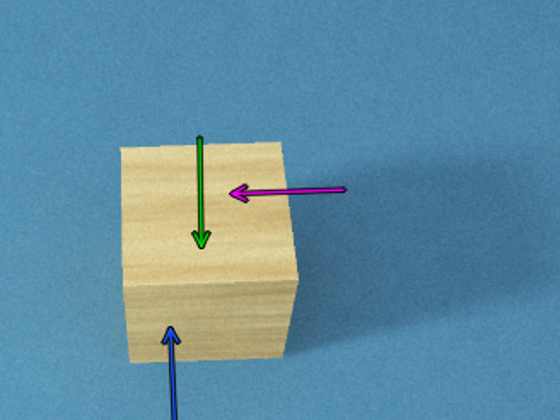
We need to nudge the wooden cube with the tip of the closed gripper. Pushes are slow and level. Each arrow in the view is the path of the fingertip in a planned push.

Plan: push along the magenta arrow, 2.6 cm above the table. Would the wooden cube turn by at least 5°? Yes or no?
Yes
